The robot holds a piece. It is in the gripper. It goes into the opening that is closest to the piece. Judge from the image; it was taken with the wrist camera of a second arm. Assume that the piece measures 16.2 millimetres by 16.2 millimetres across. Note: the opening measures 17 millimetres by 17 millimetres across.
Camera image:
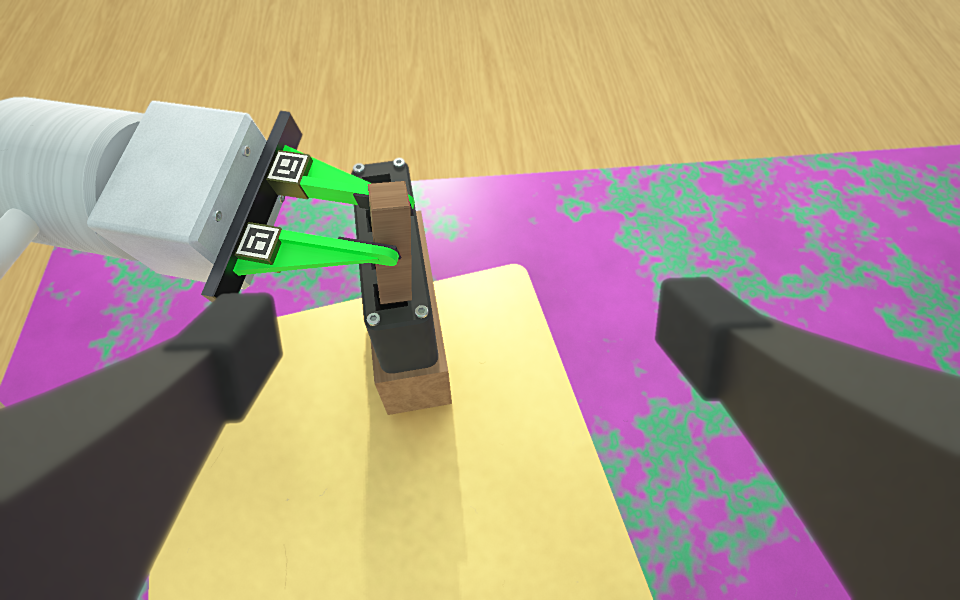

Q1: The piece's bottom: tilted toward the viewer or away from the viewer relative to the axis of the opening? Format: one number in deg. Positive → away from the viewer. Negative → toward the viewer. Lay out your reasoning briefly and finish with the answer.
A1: If it were straight, the piece would be seen about 33° from end-on
It's seen about 36° from end-on
Its back end leans 36 - 33 = 3° away from the viewer, so its bottom points toward the viewer
Answer: -3
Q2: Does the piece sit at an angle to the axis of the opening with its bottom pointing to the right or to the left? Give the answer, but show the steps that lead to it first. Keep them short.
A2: Bottom at (394, 290)
50 mm back along its center line: (390, 225)
If it were straight, that would be at (379, 230)
The difference has a component of 11.9 px to the right
At about 2.24 px/mm, that's 11.9 / 2.24 = 5.3 mm
Its back end leans asin(5.3 / 50) = 6° that way, so its bottom points to the left
Answer: Left
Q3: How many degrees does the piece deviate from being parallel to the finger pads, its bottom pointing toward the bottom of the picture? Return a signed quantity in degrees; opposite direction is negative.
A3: 15
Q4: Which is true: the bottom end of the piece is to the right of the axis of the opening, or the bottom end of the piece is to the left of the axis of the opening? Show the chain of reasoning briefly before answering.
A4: Bottom at (394, 290), opening at (390, 294)
Gap along the axis ≈ 2.8 mm
Pushed straight in, it lands at (395, 293)
Its miss has a component of 4.9 px to the right
Scale that way ≈ 1.9 px/mm
Offset = 4.9 / 1.9 = 2.6 mm
Answer: Right
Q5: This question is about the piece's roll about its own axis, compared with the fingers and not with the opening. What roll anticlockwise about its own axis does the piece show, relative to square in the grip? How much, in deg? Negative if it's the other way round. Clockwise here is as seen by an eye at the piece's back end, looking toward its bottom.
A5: 24
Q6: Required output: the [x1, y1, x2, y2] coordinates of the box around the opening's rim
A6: [372, 279, 408, 311]
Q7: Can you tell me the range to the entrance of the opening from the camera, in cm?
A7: 29.2 cm
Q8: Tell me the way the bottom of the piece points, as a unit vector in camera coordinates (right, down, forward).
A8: [-0.09, 0.57, 0.82]
